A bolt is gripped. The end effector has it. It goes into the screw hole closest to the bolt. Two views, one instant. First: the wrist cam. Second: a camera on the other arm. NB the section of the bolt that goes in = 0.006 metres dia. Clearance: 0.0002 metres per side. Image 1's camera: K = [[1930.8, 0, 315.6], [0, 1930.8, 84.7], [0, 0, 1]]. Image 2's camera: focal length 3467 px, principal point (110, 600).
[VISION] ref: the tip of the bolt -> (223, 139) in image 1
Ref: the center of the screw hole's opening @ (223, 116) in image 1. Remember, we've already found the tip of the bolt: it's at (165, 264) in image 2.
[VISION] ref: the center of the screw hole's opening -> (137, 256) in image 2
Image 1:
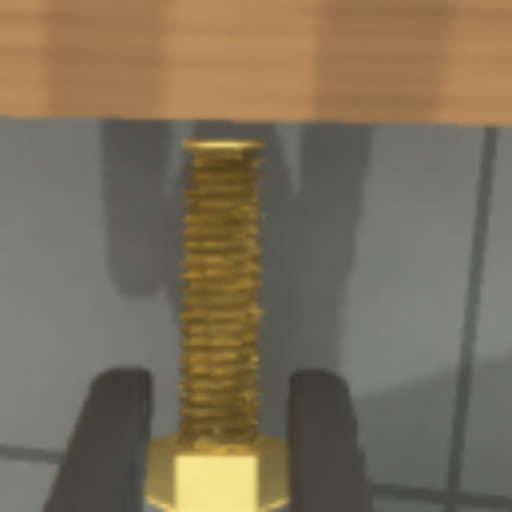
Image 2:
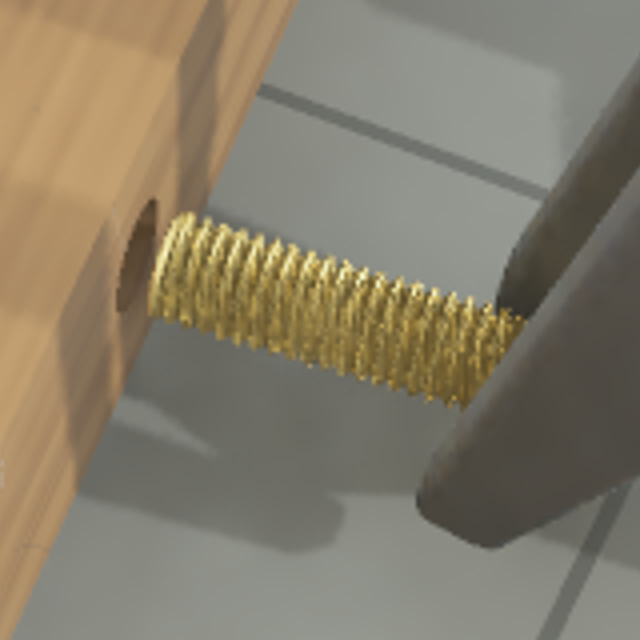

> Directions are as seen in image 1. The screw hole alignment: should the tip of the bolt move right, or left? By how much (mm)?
0.0 mm
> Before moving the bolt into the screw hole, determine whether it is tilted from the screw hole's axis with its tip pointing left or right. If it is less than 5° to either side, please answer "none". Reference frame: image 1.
none
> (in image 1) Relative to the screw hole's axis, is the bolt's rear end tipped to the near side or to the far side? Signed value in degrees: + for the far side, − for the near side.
0
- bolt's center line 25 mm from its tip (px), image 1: (217, 494)
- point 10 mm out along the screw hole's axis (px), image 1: (221, 259)
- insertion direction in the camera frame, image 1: [0.02, -1.00, 0.00]
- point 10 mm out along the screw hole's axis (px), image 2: (316, 310)
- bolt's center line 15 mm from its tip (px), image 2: (437, 346)
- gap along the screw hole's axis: 1.6 mm
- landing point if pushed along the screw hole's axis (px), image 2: (137, 256)
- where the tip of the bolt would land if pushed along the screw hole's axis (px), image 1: (223, 116)
